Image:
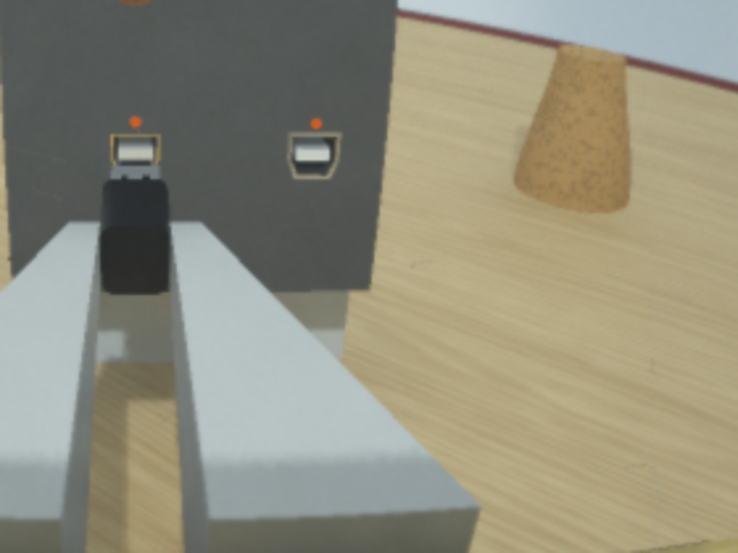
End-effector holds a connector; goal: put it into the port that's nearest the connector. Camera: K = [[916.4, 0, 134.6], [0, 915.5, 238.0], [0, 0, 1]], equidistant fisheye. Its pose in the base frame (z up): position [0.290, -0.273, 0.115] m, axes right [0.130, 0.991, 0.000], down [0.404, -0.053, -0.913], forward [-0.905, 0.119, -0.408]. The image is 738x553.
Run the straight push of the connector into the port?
Yes. It's lined up and straight, so push it straight in.
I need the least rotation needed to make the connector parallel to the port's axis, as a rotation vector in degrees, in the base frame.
[0, 0, 0]
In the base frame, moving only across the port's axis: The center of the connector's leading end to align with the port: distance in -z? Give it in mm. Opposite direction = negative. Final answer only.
0.0
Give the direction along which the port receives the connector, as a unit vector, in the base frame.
[-0.99, 0.13, 0.00]
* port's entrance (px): (135,155)
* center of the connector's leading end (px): (135,185)
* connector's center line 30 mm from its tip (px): (135,260)
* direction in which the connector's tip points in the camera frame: [0.00, -0.41, 0.91]
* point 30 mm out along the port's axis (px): (135,216)
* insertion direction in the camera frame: [0.00, -0.41, 0.91]
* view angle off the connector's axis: 20.7°
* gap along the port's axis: 16.1 mm
